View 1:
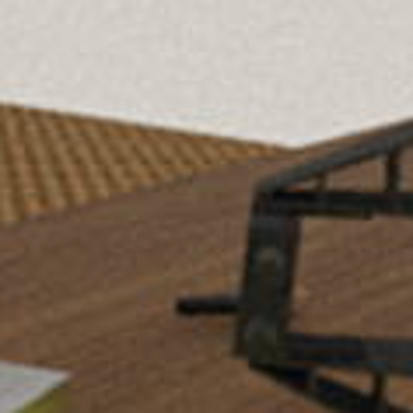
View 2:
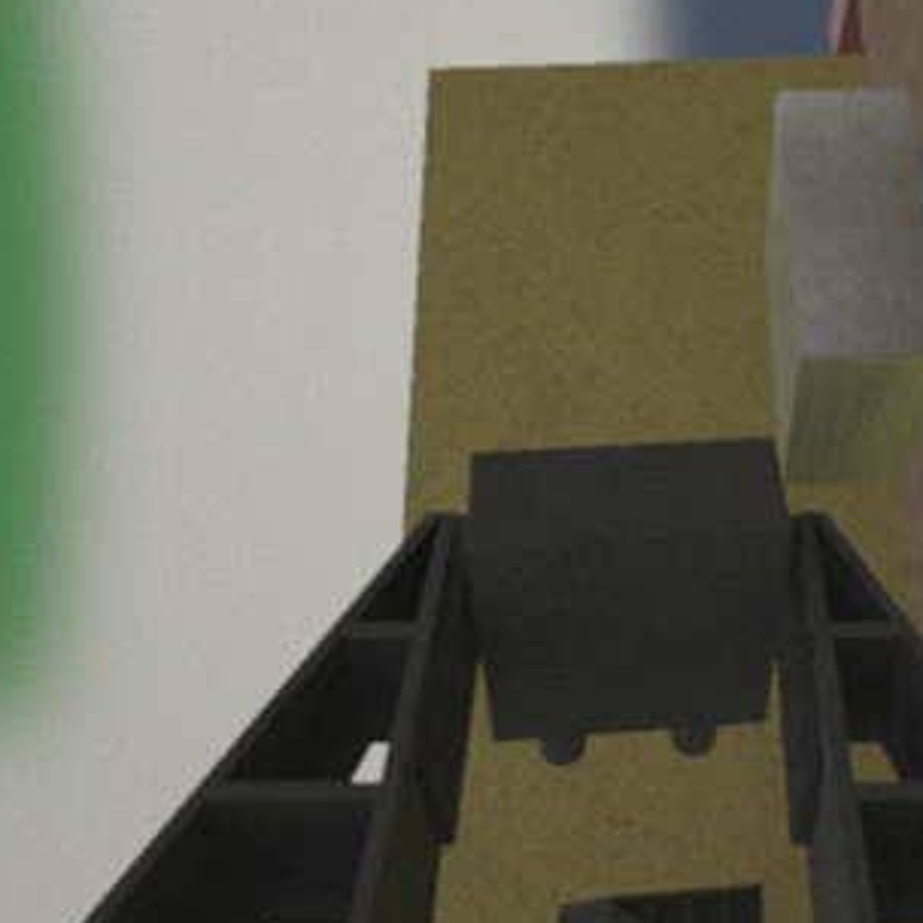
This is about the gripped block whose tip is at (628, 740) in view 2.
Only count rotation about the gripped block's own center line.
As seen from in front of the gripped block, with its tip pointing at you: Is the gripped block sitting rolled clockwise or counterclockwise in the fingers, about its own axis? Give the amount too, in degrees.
4.7 degrees clockwise
